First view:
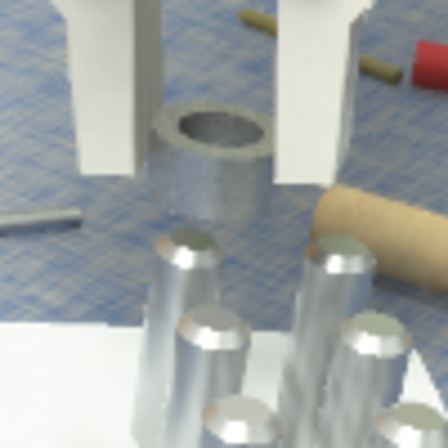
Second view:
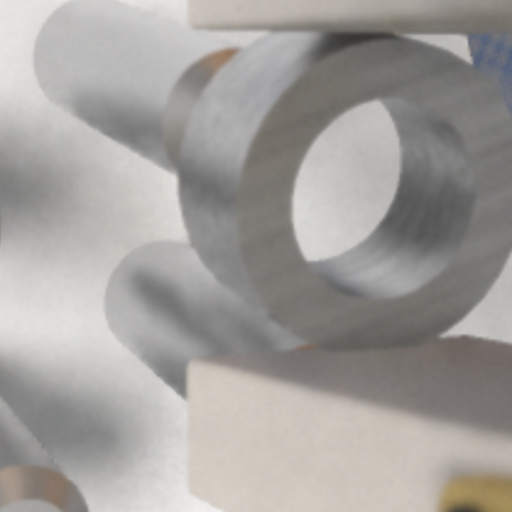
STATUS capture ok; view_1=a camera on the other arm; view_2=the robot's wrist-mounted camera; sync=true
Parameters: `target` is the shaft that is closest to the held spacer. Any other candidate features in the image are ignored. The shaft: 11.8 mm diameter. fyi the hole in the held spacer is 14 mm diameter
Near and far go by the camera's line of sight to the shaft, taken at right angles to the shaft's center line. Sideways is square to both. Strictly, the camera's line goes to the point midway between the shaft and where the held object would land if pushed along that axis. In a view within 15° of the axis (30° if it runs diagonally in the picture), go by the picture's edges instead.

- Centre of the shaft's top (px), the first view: (191, 239)
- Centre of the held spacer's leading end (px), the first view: (211, 192)
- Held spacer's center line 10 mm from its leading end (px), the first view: (219, 137)
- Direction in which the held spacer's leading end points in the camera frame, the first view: [-0.06, 0.87, 0.48]
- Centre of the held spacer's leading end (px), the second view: (316, 168)
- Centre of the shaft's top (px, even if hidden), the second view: (243, 126)
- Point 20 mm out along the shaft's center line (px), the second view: (351, 177)
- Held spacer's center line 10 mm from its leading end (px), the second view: (375, 195)
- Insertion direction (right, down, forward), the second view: [-0.41, -0.15, 0.90]
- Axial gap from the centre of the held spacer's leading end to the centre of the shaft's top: 7.8 mm
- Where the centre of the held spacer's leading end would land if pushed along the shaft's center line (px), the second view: (276, 149)
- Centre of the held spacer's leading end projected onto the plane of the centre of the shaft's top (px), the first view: (204, 234)
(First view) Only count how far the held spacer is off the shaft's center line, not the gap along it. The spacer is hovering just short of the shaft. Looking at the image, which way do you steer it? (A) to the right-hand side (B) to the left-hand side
B
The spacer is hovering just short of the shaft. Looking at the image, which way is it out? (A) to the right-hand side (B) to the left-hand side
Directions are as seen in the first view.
A
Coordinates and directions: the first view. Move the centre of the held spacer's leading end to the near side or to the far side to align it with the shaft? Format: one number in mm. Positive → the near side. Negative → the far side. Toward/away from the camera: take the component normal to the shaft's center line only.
2.7
